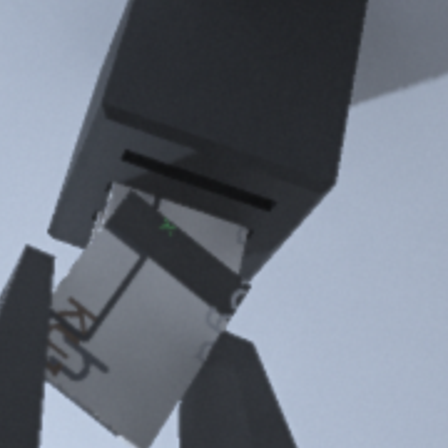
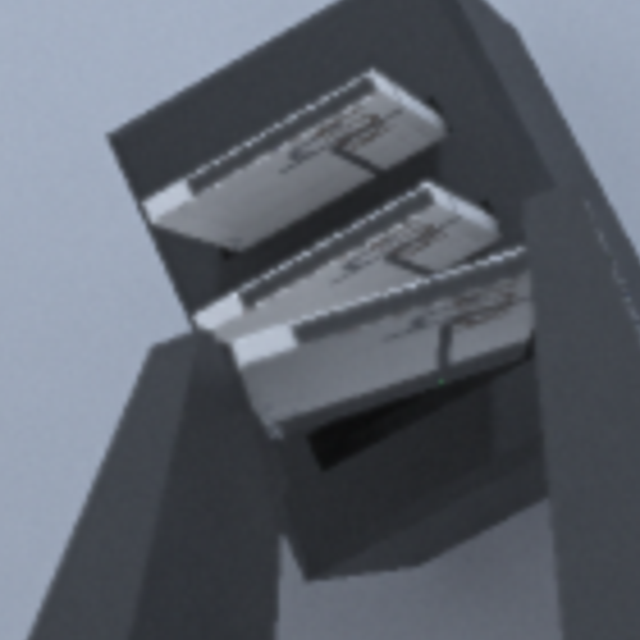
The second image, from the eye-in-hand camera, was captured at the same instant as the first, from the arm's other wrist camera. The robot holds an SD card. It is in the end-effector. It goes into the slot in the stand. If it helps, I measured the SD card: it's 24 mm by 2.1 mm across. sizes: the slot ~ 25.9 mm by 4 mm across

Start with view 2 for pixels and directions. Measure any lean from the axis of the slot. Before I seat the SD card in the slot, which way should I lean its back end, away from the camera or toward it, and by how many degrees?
Away from the camera, by 15 degrees.

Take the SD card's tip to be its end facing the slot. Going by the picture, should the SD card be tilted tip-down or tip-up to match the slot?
tip-up

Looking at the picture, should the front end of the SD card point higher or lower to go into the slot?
higher

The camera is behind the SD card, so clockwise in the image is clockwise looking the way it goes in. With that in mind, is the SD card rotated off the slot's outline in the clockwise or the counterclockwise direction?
It's rotated off in the clockwise direction.

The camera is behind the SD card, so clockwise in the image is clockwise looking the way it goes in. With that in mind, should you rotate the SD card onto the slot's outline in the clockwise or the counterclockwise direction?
Rotate it in the counterclockwise direction.

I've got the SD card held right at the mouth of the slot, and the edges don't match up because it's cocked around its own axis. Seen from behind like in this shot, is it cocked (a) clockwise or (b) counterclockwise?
a

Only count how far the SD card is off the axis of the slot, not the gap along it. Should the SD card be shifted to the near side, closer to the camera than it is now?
Yes
